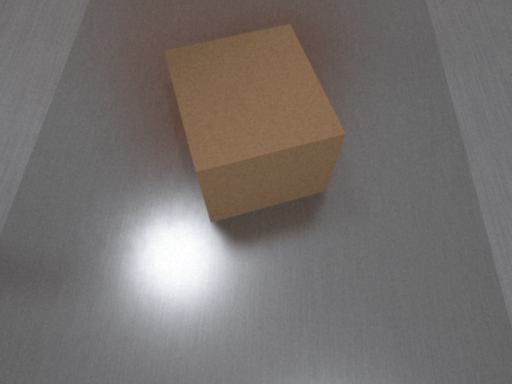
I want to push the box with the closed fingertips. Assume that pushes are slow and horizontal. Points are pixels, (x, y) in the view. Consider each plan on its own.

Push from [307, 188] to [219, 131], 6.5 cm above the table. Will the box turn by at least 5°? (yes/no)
yes

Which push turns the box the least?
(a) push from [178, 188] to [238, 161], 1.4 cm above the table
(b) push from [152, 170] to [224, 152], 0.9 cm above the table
(b)

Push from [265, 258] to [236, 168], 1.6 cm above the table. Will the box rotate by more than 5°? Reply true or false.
true
